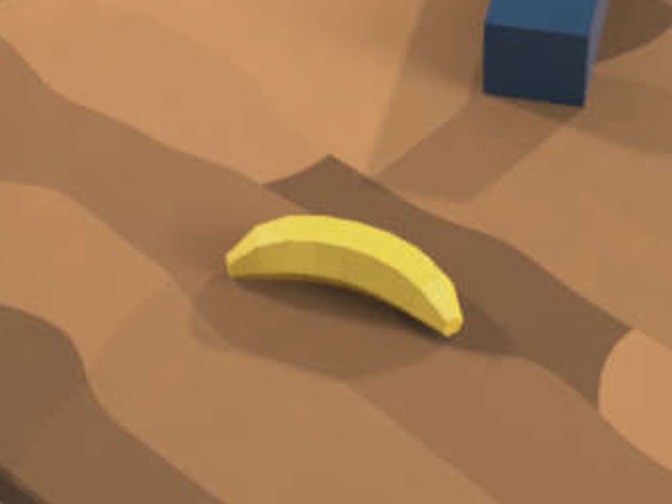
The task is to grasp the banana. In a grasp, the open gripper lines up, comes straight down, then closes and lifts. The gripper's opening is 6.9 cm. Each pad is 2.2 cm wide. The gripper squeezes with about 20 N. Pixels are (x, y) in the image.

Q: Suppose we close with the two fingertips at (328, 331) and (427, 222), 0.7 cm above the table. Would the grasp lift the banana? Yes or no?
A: Yes
